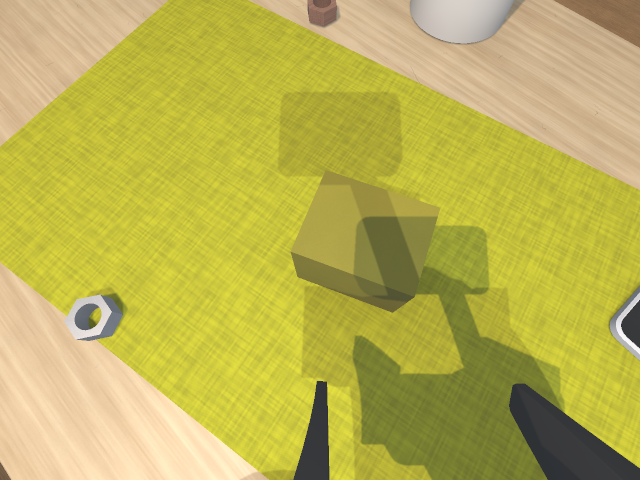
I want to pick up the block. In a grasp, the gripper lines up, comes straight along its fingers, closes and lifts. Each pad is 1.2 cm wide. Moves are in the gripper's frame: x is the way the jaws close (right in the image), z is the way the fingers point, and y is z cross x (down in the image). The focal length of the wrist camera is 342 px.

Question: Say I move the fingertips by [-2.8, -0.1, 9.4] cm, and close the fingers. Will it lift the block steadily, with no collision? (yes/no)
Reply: no

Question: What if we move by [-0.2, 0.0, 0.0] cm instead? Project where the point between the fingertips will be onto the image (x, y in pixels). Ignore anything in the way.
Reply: [413, 394]

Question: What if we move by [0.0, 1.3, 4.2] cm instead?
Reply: [395, 359]

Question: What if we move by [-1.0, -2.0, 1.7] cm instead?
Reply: [387, 328]

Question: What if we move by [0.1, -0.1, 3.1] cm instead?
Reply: [404, 348]

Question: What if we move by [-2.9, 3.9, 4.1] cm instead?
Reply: [339, 401]

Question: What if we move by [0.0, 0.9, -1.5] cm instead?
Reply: [427, 442]
